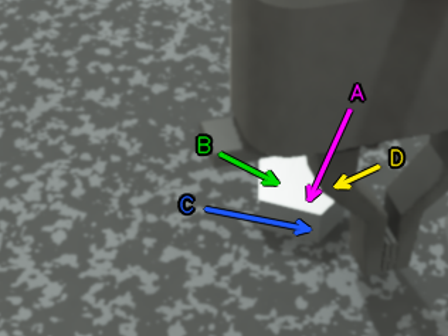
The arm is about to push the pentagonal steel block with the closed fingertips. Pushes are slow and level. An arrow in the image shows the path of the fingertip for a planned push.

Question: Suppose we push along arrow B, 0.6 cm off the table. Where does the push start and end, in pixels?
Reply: From (220, 154) to (276, 182)

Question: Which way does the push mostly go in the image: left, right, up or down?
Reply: right

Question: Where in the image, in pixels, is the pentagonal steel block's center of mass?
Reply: (301, 193)

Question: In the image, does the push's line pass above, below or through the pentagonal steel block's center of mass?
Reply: Through it

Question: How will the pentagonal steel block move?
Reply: It slides along with almost no turn.
